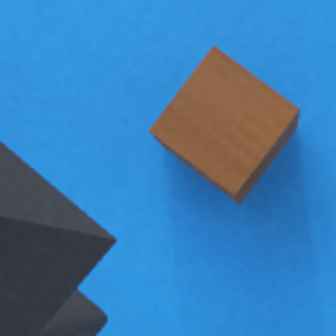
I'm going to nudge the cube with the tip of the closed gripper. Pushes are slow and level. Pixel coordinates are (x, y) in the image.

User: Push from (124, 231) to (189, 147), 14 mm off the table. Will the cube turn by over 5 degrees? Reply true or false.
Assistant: true
